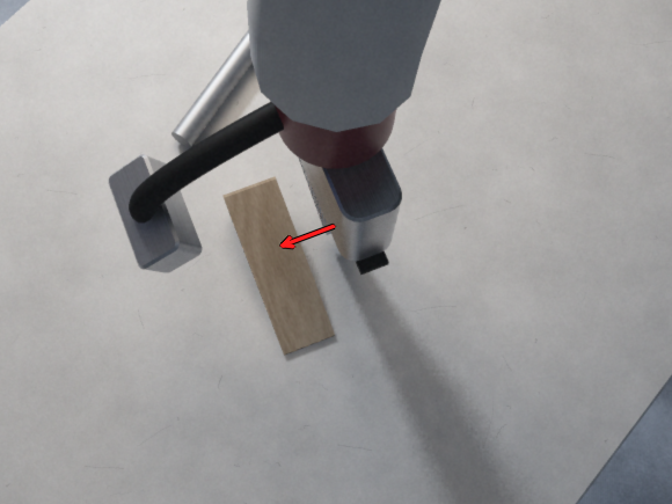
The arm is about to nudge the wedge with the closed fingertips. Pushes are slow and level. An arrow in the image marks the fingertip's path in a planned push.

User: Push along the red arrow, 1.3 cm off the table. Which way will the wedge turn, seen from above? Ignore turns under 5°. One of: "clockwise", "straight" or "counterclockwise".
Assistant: straight
